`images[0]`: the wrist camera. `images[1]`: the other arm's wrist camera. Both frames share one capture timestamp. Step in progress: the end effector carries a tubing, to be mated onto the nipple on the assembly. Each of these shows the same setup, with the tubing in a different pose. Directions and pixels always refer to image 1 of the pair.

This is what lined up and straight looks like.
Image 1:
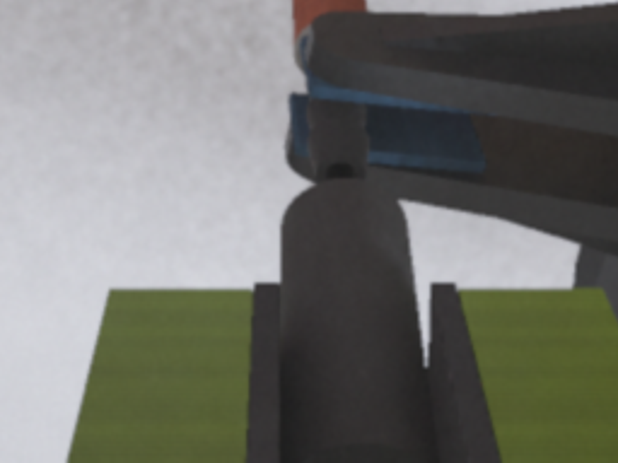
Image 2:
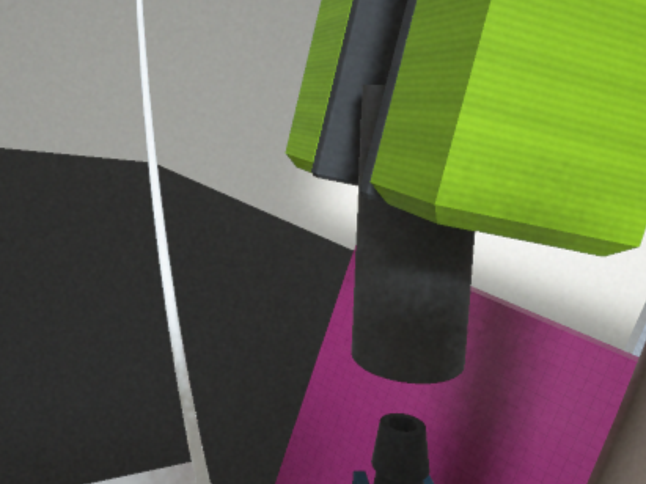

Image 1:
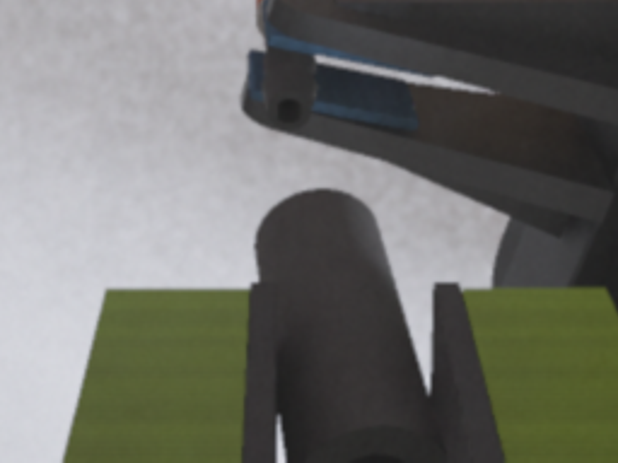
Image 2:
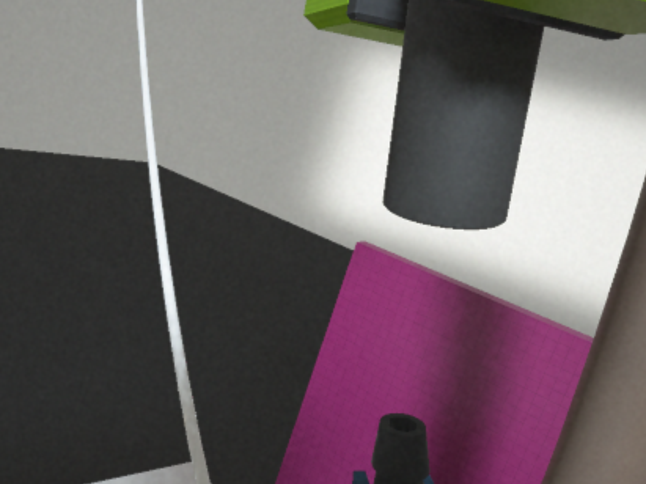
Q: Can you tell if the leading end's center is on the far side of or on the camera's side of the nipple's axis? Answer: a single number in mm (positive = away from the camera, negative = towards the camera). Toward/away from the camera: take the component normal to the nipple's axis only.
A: -1.4
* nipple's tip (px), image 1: (289, 111)
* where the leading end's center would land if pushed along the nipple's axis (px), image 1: (314, 101)
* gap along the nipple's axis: 26.7 mm
